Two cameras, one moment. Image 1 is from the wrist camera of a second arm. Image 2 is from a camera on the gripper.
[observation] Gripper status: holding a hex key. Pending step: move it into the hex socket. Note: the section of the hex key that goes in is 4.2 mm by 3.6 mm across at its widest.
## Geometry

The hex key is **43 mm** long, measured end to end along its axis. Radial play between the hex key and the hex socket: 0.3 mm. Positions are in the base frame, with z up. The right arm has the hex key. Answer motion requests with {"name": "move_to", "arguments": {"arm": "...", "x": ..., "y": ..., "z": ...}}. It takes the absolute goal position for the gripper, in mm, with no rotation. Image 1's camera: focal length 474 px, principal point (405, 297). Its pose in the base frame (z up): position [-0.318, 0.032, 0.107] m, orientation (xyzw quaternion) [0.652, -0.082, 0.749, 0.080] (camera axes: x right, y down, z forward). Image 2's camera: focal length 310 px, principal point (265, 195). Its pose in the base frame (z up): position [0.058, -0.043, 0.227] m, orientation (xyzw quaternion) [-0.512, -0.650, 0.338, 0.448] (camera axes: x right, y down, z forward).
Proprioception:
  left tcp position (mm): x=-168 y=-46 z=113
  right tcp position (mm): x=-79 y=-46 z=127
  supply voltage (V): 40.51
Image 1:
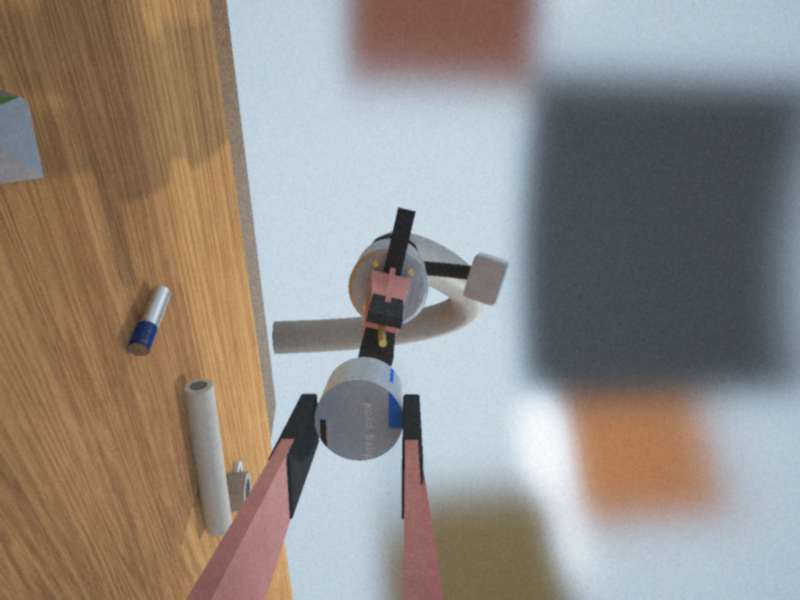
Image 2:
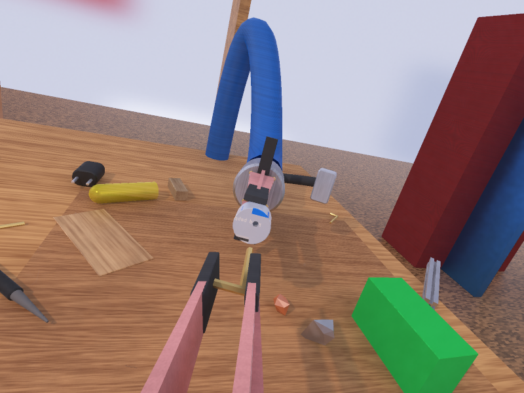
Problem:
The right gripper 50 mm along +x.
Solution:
{"name": "move_to", "arguments": {"arm": "right", "x": -29, "y": -46, "z": 127}}
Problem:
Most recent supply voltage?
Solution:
40.51 V
